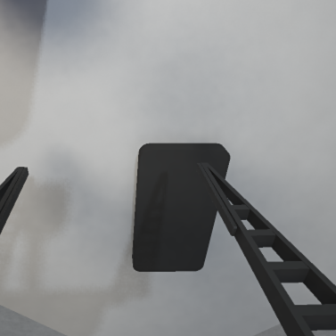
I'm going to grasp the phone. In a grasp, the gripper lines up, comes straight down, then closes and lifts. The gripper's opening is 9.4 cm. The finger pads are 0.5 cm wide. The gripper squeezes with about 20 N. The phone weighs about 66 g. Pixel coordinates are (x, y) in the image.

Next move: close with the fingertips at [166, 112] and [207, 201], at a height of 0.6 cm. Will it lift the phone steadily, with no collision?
No
